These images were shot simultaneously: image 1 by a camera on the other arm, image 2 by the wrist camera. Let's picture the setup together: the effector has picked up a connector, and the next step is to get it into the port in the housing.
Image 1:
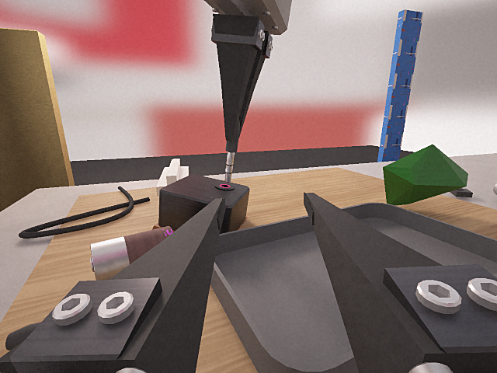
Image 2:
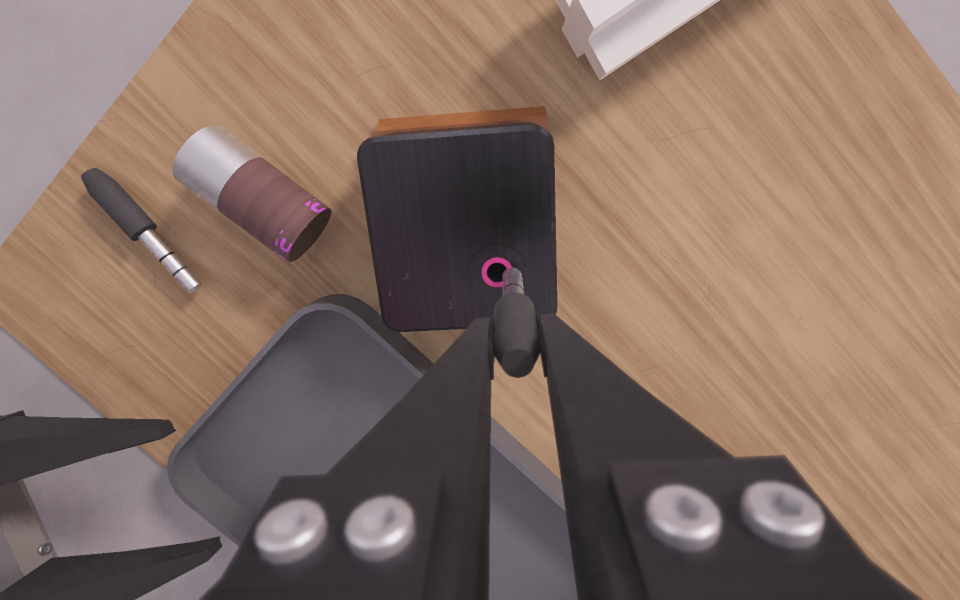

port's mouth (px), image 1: (224, 186)
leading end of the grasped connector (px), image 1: (227, 181)
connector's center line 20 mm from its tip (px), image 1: (230, 161)
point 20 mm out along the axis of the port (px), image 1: (227, 165)
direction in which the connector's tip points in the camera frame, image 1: [-0.13, 0.94, 0.32]
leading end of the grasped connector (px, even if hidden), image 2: (512, 276)
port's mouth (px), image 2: (497, 272)
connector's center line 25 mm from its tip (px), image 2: (513, 304)
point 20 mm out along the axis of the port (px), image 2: (496, 293)
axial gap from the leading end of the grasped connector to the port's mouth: 0.3 cm
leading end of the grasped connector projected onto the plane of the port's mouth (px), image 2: (511, 273)
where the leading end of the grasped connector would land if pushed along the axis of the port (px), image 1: (227, 184)
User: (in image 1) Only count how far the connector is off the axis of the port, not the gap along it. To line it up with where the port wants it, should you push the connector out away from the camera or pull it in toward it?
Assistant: Pull in
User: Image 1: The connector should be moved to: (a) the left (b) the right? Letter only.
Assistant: a
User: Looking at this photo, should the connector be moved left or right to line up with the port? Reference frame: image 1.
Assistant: It should be moved left.
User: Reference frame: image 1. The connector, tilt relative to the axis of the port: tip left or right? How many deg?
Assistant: 0°
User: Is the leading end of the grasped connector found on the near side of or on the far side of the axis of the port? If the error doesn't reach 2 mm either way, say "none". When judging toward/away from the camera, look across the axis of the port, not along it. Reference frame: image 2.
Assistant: none
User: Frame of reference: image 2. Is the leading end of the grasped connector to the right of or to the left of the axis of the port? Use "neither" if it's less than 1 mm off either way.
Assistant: right
